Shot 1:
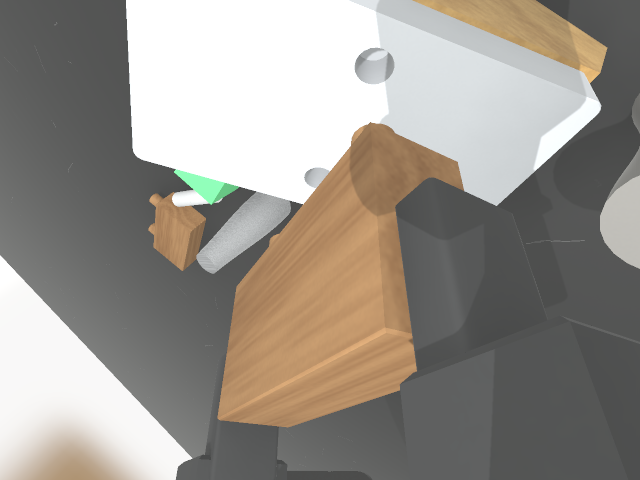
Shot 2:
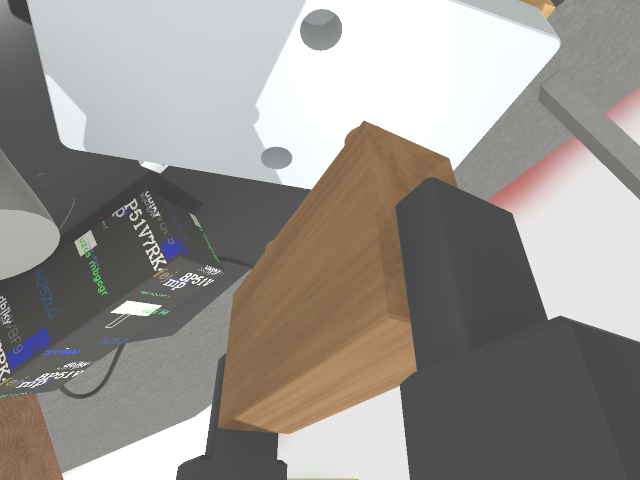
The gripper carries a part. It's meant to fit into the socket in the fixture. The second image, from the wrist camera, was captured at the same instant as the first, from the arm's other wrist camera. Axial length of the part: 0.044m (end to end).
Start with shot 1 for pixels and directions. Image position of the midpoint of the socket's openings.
[342, 130]
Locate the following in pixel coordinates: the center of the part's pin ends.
[322, 197]
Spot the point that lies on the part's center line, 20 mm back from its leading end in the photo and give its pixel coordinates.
[321, 273]
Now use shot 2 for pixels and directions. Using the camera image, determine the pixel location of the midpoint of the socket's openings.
[295, 104]
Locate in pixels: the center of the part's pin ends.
[317, 201]
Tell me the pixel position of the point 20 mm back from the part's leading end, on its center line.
[318, 275]
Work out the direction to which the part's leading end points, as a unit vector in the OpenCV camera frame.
[-0.02, -0.81, 0.58]
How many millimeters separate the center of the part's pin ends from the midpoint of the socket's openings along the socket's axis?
30 mm
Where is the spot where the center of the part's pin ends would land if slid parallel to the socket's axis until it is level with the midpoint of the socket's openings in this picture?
[310, 116]
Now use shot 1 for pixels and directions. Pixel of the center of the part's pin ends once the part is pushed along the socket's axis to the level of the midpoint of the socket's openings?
[329, 116]
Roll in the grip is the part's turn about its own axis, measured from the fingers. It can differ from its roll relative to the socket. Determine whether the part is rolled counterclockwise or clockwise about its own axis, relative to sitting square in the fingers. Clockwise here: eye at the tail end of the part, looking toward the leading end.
counterclockwise
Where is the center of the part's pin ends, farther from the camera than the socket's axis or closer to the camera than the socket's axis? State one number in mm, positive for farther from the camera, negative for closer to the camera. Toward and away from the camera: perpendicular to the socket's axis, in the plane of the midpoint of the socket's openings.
-4
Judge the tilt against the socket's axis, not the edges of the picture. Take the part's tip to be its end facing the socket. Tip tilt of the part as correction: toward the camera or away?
As correction, the tip should be tilted 2° away from the camera.
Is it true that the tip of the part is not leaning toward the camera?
No
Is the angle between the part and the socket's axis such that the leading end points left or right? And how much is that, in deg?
3 degrees left
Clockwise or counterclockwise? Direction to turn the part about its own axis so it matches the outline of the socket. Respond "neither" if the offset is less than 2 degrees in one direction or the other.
counterclockwise
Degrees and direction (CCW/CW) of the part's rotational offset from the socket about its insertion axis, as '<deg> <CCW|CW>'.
9 CW
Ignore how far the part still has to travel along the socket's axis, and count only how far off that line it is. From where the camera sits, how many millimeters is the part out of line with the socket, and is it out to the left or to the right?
4 mm, to the left
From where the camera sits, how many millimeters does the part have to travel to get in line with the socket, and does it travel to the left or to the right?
4 mm, to the right
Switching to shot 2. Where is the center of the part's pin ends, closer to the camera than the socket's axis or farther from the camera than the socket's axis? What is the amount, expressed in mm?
5 mm farther
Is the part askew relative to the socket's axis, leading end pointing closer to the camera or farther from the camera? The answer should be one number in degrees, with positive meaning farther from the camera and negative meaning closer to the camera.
3
